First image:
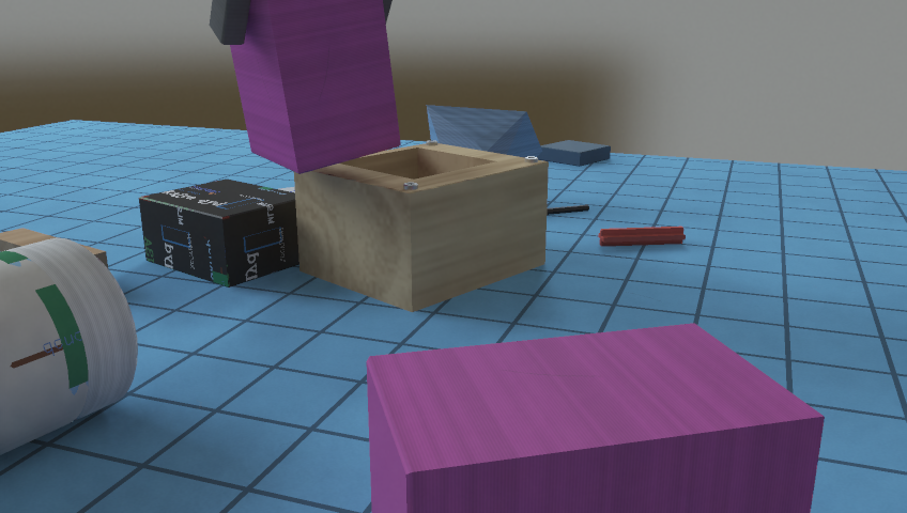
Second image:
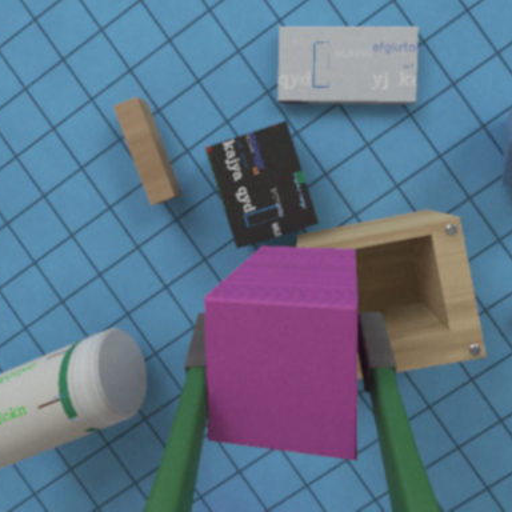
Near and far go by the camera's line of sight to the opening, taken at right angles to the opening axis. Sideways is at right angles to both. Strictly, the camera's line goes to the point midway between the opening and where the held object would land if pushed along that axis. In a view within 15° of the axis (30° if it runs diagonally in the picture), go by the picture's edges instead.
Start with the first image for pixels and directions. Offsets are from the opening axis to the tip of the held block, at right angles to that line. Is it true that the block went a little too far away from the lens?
No
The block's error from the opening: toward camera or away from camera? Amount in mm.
Toward camera, 19 mm.
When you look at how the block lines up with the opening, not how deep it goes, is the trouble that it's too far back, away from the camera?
No
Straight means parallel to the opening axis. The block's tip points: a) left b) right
b
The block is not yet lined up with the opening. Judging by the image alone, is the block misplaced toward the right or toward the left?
Toward the left
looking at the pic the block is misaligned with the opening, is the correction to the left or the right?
to the right
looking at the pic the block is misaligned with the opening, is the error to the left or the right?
to the left
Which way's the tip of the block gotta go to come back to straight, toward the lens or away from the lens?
Toward
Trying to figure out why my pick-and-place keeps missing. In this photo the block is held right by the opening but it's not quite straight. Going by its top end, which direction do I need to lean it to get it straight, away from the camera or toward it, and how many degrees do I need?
Away from the camera, 5.2°
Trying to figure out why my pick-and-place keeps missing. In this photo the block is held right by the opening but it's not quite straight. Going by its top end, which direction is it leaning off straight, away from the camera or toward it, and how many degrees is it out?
Toward the camera, 5.2°
